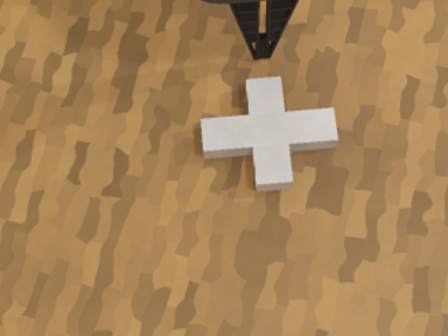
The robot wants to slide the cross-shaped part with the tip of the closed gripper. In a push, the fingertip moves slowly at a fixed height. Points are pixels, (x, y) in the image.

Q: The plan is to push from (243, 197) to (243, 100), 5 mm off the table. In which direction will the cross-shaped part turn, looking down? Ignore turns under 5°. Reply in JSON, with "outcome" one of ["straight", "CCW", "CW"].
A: {"outcome": "CW"}
